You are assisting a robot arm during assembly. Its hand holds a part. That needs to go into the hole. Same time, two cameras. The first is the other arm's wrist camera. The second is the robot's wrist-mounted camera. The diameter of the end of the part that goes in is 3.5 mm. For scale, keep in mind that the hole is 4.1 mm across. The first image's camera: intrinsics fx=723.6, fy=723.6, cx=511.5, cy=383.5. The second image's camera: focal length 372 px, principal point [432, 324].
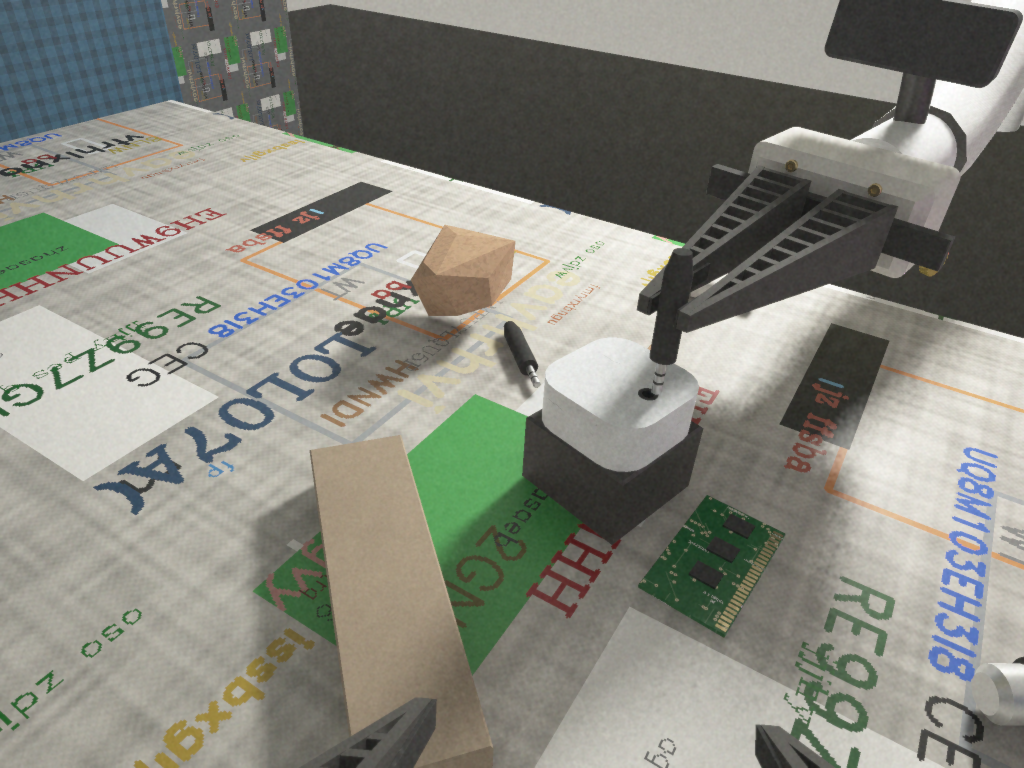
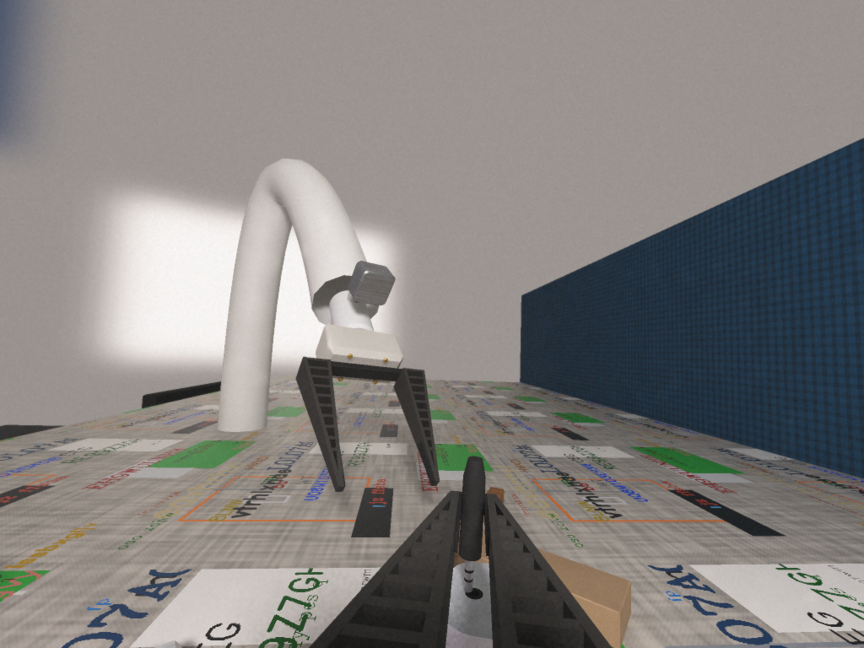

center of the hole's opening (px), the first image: [648, 394]
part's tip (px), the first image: [656, 393]
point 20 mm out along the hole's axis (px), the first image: [657, 345]
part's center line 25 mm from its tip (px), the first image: [668, 328]
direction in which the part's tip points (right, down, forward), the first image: [-0.04, 0.83, 0.55]
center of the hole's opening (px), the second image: [474, 593]
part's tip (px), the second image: [467, 590]
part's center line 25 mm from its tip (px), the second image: [471, 525]
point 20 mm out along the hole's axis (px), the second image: [475, 540]
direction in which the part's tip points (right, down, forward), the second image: [-0.06, 1.00, -0.03]
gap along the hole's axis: 1.4 mm
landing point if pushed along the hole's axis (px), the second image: [467, 594]
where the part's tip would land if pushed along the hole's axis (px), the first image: [655, 396]
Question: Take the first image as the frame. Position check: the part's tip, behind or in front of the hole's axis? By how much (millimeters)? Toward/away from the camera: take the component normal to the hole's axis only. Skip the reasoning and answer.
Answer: 0.3 mm in front
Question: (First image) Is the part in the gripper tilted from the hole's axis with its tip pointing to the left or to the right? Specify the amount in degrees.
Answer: 0.6° right
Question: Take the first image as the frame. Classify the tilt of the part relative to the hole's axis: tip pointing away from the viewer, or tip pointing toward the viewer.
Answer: toward
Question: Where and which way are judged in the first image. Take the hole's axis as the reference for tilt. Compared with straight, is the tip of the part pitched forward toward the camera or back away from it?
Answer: The tip is pitched forward toward the camera.
